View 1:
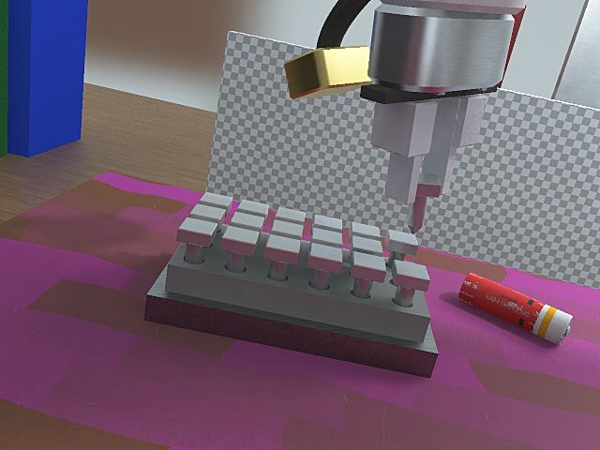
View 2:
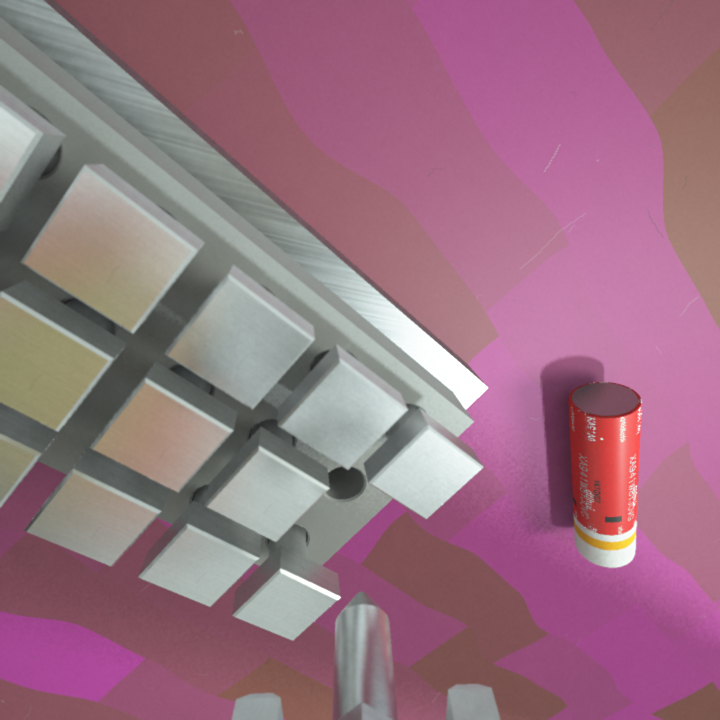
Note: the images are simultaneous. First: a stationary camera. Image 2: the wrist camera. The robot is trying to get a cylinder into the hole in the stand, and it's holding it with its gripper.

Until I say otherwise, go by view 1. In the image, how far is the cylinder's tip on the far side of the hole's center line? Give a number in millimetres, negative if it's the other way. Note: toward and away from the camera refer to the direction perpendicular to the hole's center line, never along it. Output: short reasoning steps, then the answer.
View 1: tip at (413, 233), hole at (398, 282)
View 2: tip at (361, 595), hole at (343, 484)
Let g be the gap along the axis, d the offset away from view 1's camera, and s the offset to the right in view 1
s ≈ 0.4 mm
In view 1 it looks 29.1 mm out along the axis: 0.91 g + 0.41 d = 29.1
In view 2 it looks 0.0 mm across the axis (right is positive): 0.87 d + 0.49 s = 0.0
Solving: g = 32.1 mm, d = -0.2 mm
=> -0.2

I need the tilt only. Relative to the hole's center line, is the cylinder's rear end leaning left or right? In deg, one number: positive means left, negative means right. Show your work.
Tip at (413, 233)
30 mm back along its center line: (421, 183)
If it were straight, that would be at (427, 183)
The difference has a component of 5.8 px left
At about 1.87 px/mm, that's 5.8 / 1.87 = 3.1 mm
Its rear end leans asin(3.1 / 30) = 6° that way, so its tip points right
=> +6

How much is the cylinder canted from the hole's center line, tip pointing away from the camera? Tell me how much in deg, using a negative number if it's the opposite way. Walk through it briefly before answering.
If it were straight, the cylinder would be seen about 71° from end-on
It's seen about 67° from end-on
Its rear end leans 71 - 67 = 4° towards the camera, so its tip points away from the camera
=> +4

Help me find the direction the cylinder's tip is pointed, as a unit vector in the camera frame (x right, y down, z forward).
[-0.07, 0.91, 0.40]

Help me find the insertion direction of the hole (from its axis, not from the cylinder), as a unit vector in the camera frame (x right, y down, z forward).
[-0.19, 0.92, 0.35]

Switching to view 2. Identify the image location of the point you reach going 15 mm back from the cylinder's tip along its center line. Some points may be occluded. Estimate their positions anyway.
(363, 675)

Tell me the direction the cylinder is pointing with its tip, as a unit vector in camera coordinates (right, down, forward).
[-0.03, -0.38, 0.93]

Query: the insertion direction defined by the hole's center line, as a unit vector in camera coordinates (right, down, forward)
[-0.15, -0.41, 0.90]

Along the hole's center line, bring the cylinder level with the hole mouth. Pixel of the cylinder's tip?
(344, 486)

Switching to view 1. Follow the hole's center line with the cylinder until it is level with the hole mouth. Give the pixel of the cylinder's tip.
(398, 283)

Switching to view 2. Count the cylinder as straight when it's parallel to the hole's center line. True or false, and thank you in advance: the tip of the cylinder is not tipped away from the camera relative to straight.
False
